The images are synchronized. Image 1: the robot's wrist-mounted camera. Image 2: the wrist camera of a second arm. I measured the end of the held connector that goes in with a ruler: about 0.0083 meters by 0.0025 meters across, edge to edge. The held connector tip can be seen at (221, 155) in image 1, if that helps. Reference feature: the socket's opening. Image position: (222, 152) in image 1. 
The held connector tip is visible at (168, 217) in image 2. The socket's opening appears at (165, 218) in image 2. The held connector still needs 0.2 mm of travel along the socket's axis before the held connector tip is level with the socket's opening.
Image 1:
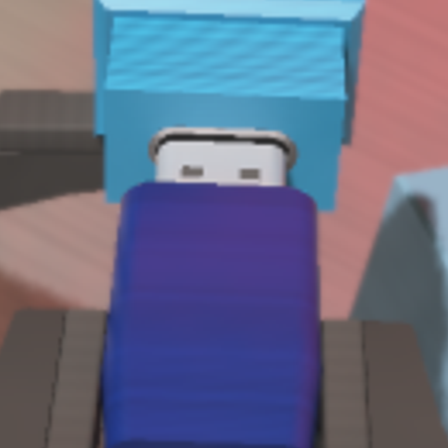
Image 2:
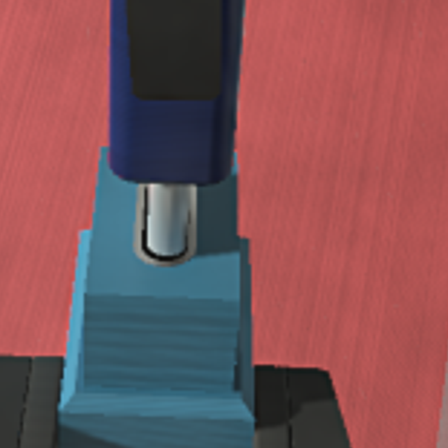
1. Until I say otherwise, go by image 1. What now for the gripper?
It's lined up and straight, so slide it straight in.
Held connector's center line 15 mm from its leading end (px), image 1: (214, 318)
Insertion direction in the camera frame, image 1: [0.00, -0.59, 0.80]
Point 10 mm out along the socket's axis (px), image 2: (171, 91)
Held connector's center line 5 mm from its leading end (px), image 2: (170, 155)
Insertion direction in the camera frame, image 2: [-0.04, 0.80, 0.59]
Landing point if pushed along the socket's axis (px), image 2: (167, 219)
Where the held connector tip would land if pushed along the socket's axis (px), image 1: (221, 153)
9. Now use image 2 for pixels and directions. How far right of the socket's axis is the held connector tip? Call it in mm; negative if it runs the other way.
0.1
